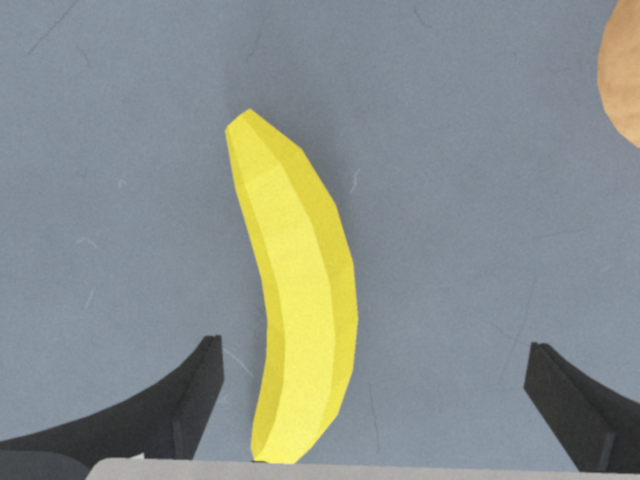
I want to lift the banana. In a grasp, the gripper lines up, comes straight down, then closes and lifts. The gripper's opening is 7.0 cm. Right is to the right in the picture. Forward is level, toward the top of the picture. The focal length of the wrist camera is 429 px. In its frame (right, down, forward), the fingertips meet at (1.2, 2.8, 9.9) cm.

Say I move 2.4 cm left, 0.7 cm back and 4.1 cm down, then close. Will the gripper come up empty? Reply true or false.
false

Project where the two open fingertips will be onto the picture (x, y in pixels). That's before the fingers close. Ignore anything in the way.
(183, 307) and (395, 311)

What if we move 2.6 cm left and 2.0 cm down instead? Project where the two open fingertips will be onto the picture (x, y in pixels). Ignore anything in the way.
(149, 316) and (400, 321)

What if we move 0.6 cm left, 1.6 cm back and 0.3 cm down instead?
(205, 403) and (485, 411)

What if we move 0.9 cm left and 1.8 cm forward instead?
(176, 286) and (495, 292)
